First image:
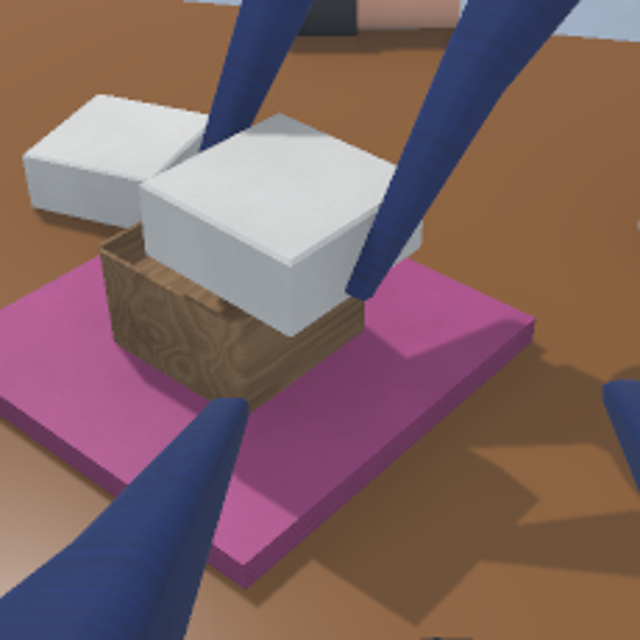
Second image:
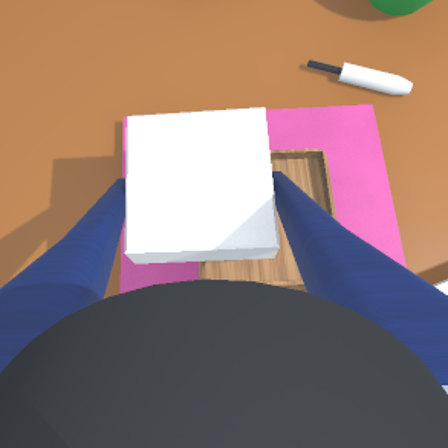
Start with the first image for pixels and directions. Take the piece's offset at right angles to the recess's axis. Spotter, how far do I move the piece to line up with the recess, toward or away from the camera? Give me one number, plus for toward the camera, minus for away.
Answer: -22.5 mm
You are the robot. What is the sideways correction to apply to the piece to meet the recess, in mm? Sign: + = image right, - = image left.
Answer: -13.8 mm
